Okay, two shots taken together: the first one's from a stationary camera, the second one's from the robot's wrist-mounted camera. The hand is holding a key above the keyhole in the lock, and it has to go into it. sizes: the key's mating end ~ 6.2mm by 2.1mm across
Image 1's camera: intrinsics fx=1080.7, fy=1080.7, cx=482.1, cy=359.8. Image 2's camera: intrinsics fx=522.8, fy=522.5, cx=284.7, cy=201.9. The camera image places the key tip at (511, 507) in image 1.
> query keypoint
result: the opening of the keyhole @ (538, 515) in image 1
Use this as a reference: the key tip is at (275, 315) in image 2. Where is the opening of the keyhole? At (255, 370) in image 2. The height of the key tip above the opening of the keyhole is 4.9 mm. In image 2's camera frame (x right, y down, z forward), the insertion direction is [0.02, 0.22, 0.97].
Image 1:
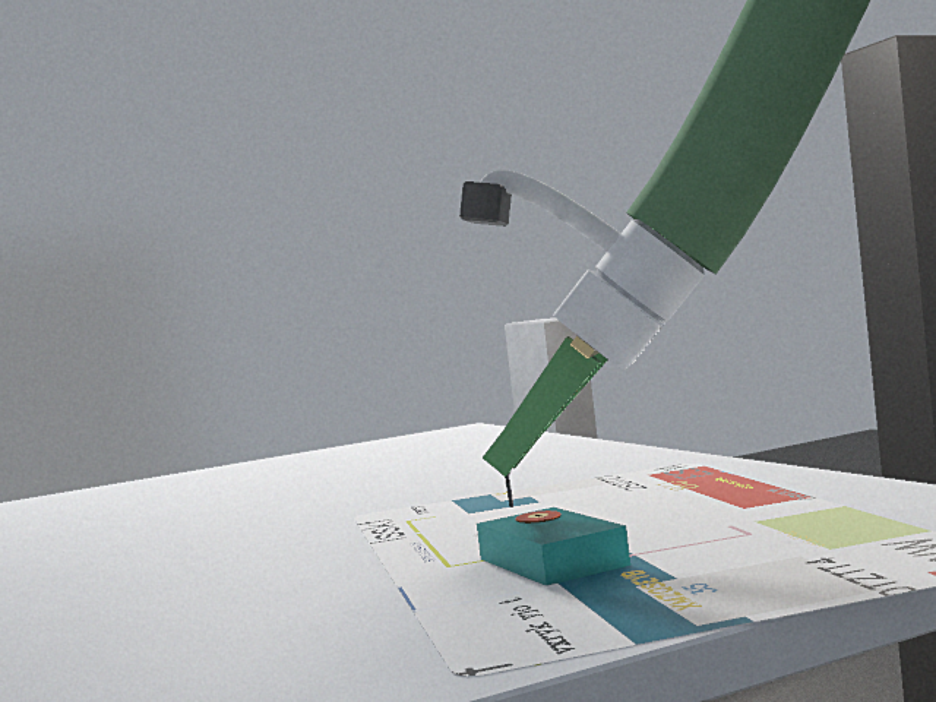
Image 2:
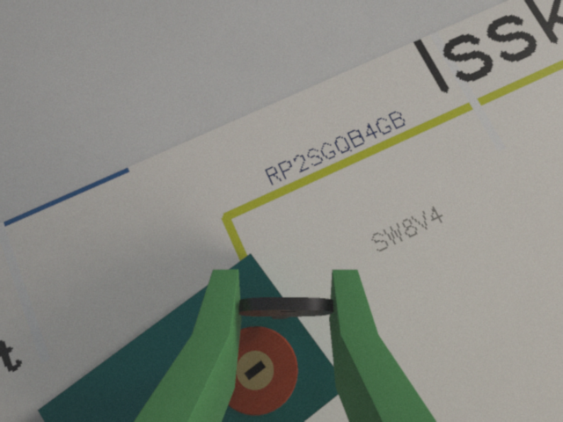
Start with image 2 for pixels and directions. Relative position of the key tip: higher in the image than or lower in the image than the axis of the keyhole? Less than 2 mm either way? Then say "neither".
Higher
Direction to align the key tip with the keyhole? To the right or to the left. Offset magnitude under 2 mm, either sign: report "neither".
Left
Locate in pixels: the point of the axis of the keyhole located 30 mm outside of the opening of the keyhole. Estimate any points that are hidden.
(246, 380)
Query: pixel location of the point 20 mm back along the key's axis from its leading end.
(281, 311)
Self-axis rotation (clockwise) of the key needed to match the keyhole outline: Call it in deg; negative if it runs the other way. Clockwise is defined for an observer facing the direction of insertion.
-37
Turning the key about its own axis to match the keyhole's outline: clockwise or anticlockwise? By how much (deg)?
37° anticlockwise
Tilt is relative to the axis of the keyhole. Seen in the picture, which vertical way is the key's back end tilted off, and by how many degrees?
Up, 3°
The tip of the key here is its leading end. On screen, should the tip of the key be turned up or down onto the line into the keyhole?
up
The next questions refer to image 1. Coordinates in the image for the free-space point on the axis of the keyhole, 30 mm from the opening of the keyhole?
(532, 467)
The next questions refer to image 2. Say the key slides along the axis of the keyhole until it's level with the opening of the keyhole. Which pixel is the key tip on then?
(276, 316)
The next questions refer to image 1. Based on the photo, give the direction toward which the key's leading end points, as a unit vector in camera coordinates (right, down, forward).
[0.15, 0.99, -0.07]
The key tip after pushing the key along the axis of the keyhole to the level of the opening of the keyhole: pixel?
(512, 515)
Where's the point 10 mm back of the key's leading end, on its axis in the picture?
(509, 491)
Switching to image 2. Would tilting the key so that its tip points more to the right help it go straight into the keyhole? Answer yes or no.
yes
